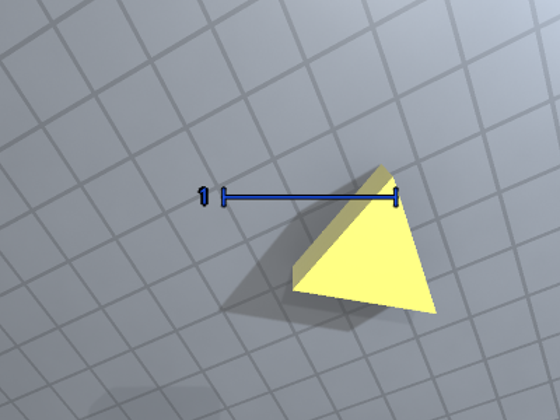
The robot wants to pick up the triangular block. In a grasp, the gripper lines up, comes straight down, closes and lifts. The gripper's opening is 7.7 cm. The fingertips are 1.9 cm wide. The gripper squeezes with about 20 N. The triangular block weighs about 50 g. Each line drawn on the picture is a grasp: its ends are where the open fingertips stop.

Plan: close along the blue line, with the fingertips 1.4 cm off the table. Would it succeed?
No
